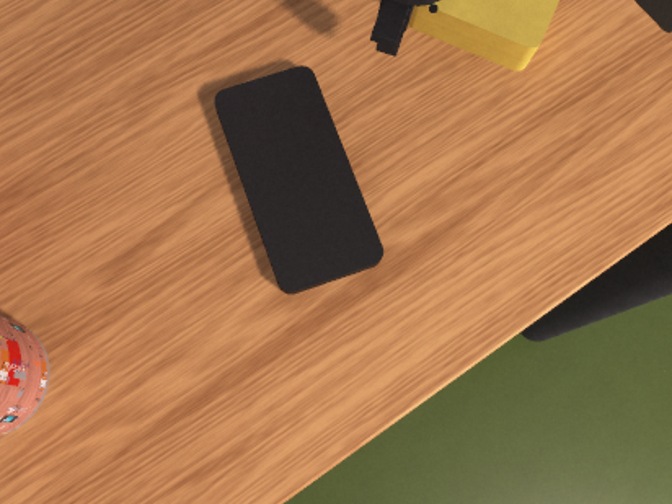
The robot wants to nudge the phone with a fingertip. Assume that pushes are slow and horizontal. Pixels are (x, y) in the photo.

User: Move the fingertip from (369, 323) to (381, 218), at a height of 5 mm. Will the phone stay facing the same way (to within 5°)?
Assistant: No.
